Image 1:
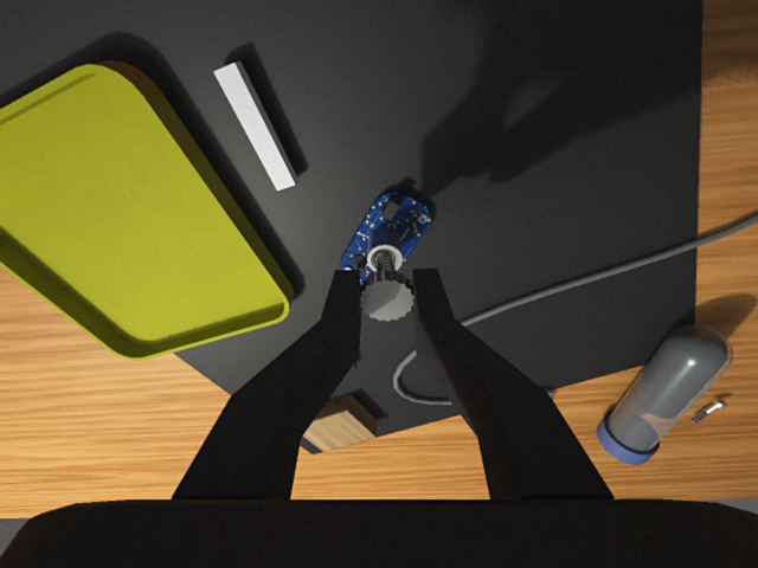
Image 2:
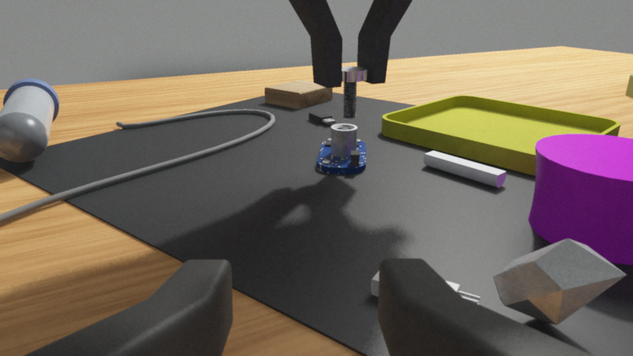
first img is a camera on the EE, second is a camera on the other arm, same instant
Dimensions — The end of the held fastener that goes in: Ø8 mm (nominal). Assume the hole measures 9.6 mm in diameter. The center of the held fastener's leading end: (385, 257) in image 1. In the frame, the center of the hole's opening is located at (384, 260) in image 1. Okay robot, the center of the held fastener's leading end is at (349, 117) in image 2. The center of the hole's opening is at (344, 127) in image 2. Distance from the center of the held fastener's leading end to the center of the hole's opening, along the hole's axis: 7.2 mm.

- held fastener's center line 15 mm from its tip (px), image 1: (386, 279)
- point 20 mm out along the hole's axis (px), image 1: (385, 288)
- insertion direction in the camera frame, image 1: [0.01, -0.62, 0.79]
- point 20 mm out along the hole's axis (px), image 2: (345, 93)
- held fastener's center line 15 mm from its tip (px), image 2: (349, 91)
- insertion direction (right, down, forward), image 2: [0.00, 0.93, 0.37]
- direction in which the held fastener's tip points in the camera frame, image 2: [0.00, 0.93, 0.37]
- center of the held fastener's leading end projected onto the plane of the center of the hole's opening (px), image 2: (348, 129)
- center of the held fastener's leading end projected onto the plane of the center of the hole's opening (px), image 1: (385, 247)

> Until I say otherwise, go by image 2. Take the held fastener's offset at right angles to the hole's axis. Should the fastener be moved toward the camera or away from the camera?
away from the camera

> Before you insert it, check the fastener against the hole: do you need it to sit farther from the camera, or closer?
Farther
